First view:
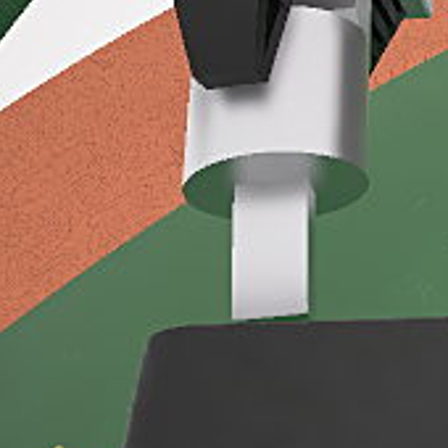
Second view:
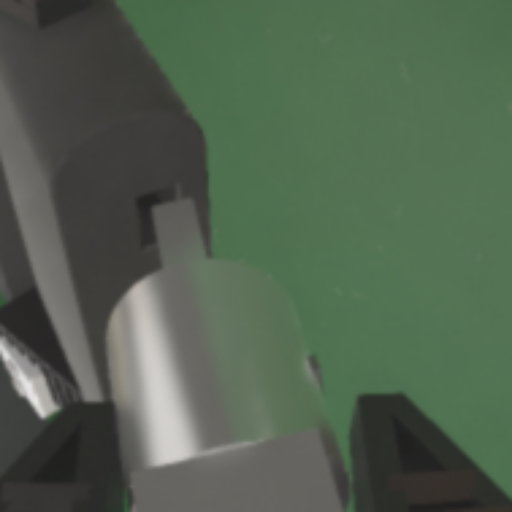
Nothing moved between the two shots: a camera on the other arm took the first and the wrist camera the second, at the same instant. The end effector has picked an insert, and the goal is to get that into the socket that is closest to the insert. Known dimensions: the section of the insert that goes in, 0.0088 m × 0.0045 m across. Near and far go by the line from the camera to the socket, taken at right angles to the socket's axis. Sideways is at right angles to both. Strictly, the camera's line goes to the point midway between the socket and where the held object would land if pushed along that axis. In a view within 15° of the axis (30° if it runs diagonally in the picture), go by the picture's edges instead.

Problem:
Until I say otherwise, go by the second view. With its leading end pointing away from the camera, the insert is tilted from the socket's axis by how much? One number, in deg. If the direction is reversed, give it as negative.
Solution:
10
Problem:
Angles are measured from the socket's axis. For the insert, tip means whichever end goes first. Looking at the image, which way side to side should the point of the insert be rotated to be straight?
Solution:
Left
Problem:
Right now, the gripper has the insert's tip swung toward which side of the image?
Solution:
Right
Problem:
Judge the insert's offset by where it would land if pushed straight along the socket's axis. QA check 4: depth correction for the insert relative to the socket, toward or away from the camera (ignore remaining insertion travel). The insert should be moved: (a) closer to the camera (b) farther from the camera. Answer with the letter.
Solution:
b
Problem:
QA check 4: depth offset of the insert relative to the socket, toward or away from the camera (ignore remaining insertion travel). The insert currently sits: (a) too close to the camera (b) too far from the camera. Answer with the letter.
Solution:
a
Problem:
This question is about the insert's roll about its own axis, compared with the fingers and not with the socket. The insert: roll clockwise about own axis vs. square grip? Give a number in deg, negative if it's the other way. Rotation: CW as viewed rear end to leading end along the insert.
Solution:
-7
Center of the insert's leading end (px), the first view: (274, 322)
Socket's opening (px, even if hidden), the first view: (308, 376)
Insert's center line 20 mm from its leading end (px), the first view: (275, 162)
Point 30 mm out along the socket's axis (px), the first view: (347, 160)
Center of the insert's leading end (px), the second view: (179, 229)
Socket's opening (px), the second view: (160, 219)
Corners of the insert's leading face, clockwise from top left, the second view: (152, 206), (191, 197), (204, 250), (167, 259)
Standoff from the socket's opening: 7 mm
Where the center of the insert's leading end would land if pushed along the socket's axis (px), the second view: (156, 189)
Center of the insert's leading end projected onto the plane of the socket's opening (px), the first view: (264, 376)
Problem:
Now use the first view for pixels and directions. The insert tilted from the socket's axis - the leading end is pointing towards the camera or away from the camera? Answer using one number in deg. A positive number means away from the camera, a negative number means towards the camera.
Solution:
11
